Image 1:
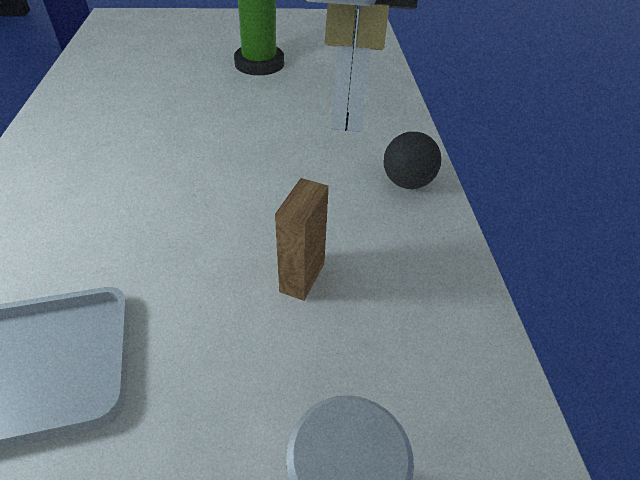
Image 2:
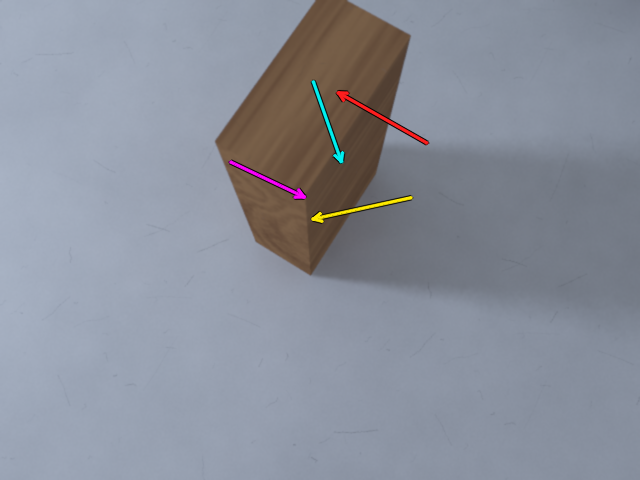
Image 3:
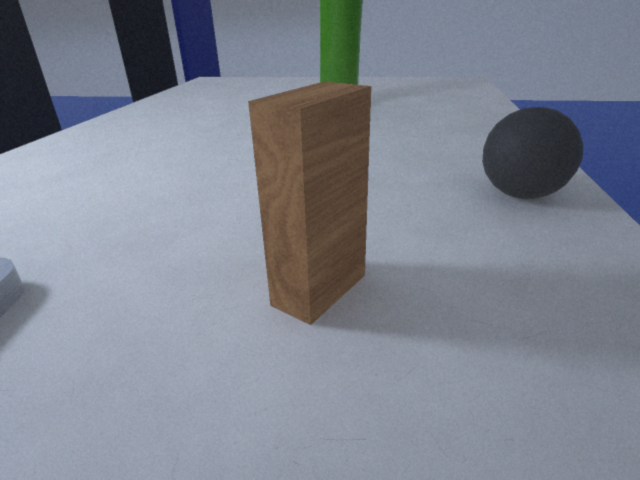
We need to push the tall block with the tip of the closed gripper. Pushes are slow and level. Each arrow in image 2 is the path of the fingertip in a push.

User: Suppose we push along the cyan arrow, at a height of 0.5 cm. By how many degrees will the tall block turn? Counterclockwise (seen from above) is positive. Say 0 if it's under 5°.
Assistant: -13
